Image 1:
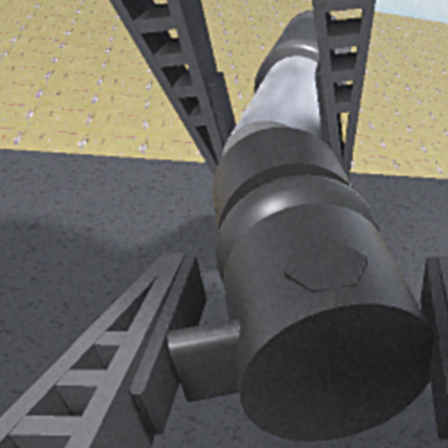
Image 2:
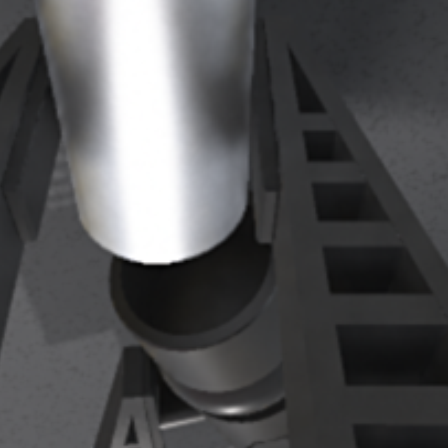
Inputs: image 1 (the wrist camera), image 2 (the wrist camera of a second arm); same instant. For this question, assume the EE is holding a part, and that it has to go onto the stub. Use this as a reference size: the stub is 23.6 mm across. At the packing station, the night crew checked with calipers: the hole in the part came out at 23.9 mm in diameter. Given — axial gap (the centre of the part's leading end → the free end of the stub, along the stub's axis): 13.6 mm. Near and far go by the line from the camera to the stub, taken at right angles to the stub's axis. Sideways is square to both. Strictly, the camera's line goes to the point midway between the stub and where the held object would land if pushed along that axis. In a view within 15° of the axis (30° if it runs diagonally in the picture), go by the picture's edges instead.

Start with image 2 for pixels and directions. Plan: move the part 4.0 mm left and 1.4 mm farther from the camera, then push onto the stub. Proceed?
No. Tilt the part's rear end 17° left and 5° closer to the camera, pivoting on its leading end. Then make that move, and slide it straight on.
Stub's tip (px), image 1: [271, 171]
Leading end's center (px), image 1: [279, 191]
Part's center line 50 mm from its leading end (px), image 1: [336, 361]
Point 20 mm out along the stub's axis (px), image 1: [256, 210]
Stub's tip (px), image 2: [162, 190]
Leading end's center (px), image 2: [193, 257]
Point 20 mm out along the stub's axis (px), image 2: [169, 276]
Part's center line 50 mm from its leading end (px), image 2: [269, 377]
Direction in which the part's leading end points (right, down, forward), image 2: [-0.30, -0.68, -0.67]
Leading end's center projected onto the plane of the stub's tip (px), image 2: [191, 196]
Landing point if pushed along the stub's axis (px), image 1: [287, 165]
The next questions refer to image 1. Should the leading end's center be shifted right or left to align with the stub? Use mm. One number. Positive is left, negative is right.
3.1
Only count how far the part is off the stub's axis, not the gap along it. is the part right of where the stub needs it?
yes
